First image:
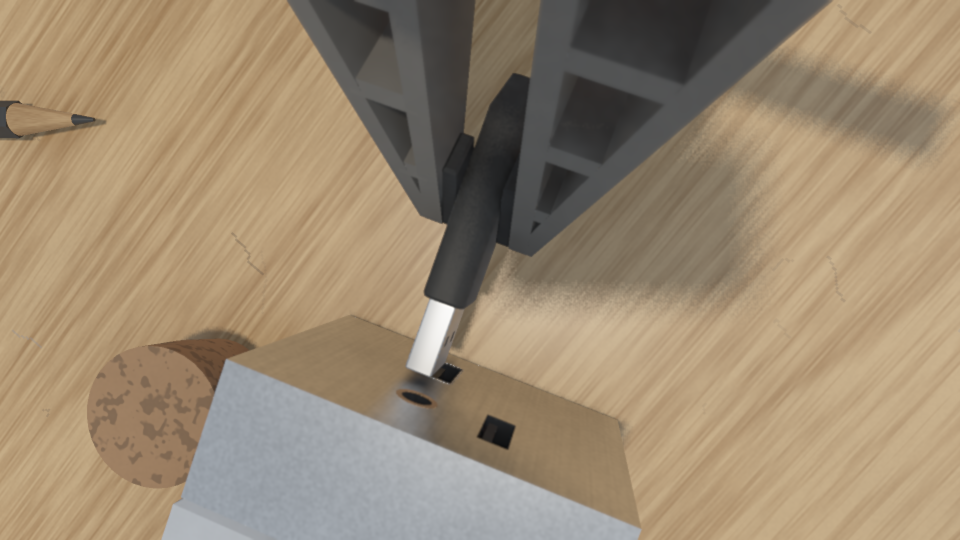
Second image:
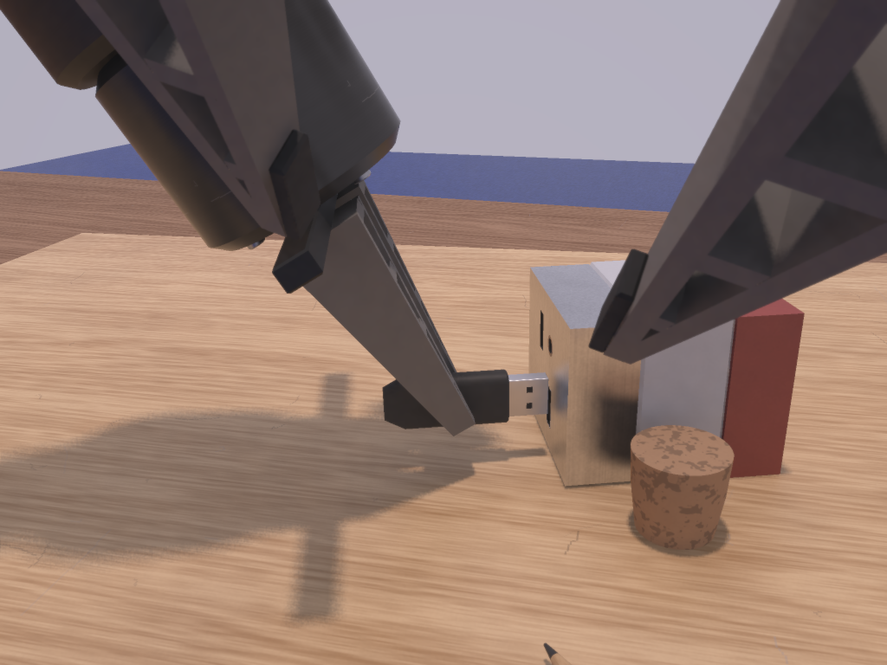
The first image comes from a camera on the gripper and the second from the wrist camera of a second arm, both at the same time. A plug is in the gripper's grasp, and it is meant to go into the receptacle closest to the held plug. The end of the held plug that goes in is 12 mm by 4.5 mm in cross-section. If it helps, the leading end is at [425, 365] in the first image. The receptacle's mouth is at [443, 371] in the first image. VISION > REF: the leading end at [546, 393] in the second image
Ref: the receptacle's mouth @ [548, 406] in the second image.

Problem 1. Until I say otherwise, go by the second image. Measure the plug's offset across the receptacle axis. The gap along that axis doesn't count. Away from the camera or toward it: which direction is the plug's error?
Toward the camera.

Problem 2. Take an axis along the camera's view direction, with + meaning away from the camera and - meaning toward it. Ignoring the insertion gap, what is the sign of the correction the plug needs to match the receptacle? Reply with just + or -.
+

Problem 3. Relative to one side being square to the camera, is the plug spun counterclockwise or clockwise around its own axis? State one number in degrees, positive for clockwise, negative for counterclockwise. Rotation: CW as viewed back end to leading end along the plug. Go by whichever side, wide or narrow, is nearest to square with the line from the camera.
27
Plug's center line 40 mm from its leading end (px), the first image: [507, 137]
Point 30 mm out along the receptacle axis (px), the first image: [501, 209]
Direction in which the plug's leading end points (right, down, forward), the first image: [-0.34, 0.94, 0.10]
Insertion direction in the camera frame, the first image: [-0.34, 0.94, 0.10]
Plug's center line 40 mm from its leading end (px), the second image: [414, 401]
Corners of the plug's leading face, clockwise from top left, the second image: [545, 372], [548, 378], [547, 414], [544, 407]
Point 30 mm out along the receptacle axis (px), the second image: [451, 412]
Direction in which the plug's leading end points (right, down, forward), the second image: [1.00, -0.06, 0.07]
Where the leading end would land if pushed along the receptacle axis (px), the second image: [551, 392]
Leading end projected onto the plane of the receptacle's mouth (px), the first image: [423, 372]
